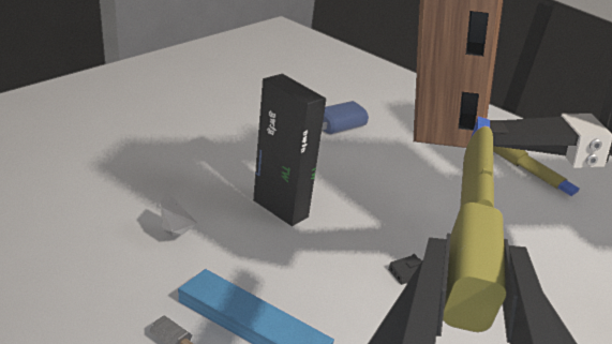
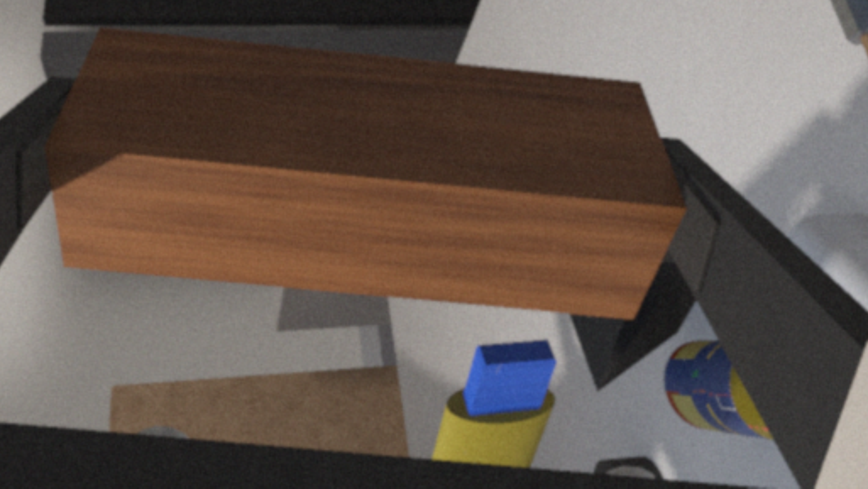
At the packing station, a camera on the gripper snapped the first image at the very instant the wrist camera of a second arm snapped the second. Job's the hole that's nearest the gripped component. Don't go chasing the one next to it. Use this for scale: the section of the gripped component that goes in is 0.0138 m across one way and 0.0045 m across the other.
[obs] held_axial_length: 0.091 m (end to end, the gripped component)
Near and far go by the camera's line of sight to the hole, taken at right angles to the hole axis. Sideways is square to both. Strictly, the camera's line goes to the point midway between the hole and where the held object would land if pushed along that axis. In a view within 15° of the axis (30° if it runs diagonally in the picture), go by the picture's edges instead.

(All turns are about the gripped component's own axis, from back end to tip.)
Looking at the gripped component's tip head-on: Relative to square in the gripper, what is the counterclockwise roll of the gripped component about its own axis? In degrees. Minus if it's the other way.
+11
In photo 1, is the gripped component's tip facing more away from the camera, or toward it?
Away
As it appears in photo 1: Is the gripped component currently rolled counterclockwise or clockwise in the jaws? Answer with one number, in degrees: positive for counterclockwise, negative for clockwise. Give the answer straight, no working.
-11
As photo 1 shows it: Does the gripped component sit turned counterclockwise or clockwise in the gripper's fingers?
Clockwise
